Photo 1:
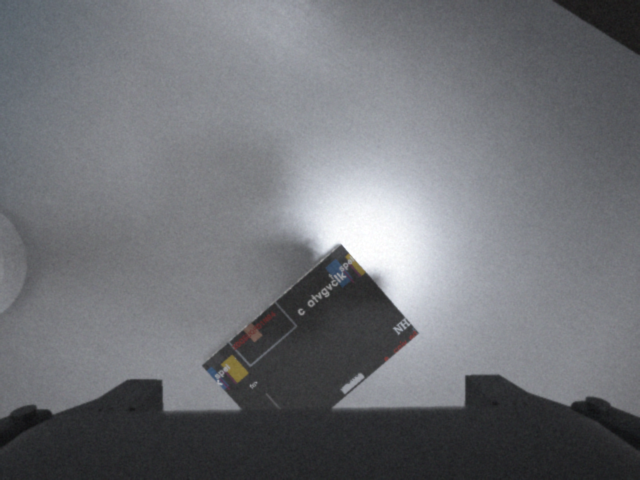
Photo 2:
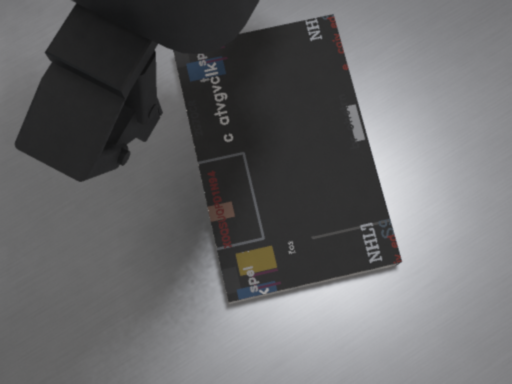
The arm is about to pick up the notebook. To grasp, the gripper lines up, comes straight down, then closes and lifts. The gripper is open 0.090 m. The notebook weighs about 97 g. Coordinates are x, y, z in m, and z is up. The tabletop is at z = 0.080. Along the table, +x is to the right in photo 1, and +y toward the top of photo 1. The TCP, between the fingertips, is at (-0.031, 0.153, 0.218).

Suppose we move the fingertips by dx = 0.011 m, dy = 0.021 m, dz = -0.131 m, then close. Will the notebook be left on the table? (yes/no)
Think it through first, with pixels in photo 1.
Open fingertips: (265, 271) and (392, 270)
Their height above the table: 0.008 m
Way in: clear.
The fingers overlap it by 0.004 m from their tips.
They meet a corner or a slope.
That's too steep for friction to hold.
Answer: yes

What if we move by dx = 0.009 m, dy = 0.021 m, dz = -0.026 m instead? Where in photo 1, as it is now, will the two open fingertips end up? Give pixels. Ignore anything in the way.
(218, 312) and (456, 309)
